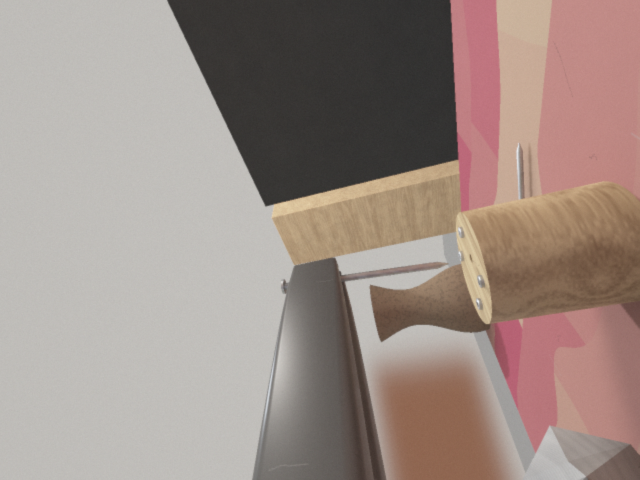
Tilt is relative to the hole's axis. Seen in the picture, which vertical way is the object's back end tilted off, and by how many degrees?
Up, 3°
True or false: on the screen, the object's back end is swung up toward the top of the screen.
True
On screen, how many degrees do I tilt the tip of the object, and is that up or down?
3°, up
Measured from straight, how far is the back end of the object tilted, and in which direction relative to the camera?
4°, toward the camera
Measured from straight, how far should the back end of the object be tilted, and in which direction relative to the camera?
4°, away from the camera
